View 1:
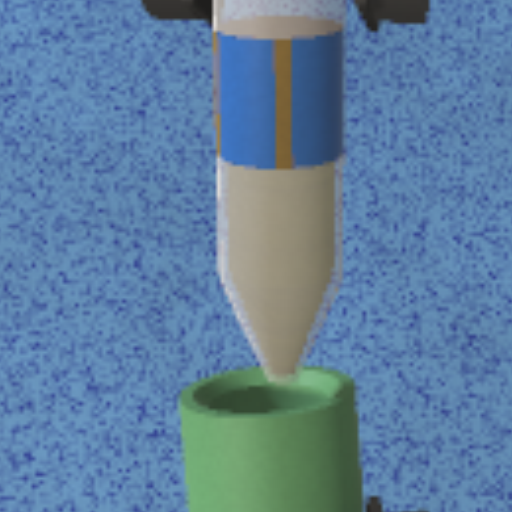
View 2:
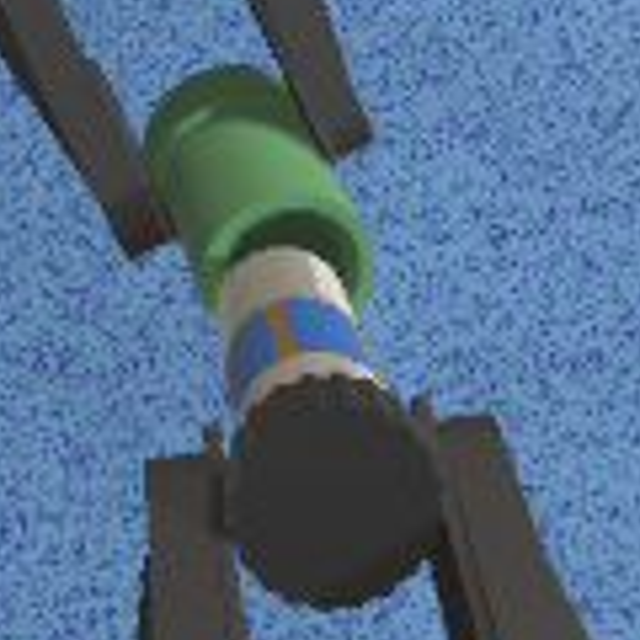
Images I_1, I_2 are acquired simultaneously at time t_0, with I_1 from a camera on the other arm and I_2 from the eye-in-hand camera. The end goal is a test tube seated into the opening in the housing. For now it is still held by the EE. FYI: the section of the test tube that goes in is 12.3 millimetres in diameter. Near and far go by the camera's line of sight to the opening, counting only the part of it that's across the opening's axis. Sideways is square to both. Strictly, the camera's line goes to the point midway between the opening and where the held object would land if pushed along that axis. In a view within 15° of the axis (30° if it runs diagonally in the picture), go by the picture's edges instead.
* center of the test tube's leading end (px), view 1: (282, 377)
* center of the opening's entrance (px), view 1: (267, 389)
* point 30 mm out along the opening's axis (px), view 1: (244, 103)
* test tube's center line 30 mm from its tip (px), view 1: (279, 90)
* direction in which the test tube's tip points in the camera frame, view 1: [0.02, 0.96, 0.28]
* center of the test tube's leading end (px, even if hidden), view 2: (269, 271)
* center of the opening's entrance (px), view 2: (288, 276)
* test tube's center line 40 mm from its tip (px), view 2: (320, 450)
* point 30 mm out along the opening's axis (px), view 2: (366, 448)
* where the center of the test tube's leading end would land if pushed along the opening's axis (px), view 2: (265, 262)
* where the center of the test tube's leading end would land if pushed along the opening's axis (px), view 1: (283, 395)
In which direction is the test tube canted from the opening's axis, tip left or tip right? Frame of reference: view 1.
left
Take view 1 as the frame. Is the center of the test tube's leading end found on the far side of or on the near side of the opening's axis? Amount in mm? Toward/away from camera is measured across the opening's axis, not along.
near side, 2.5 mm
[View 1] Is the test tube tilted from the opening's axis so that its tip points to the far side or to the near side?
far side
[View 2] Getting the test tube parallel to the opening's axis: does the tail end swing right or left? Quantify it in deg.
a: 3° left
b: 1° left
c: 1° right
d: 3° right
d
